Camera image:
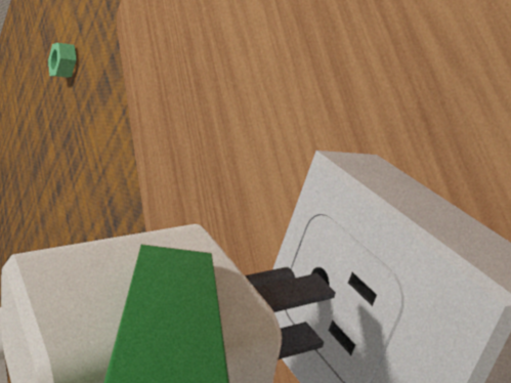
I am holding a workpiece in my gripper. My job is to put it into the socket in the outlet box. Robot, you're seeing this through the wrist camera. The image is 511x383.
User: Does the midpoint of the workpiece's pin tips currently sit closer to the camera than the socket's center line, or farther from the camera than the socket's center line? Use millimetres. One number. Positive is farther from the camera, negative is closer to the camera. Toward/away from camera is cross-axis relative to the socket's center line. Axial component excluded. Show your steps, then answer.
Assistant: Tip at (306, 293), socket at (336, 297)
Gap along the axis ≈ 8.0 mm
Pushed straight in, it lands at (334, 292)
Its miss has a component of 1.1 px farther from the camera
Scale that way ≈ 3.2 px/mm
Offset = 1.1 / 3.2 = 0.3 mm
Answer: 0.3
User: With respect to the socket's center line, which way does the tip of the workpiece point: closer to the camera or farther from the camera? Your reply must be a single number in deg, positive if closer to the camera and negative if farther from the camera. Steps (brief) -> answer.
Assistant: If it were straight, the workpiece would be seen about 49° from end-on
It's seen about 56° from end-on
Its tail end leans 56 - 49 = 7° farther from the camera, so its tip points closer to the camera
Answer: 7
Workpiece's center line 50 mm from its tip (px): (83, 346)
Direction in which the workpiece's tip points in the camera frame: [0.92, -0.06, 0.39]
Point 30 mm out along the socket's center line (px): (222, 305)
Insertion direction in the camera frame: [0.89, 0.10, 0.45]
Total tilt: 10°
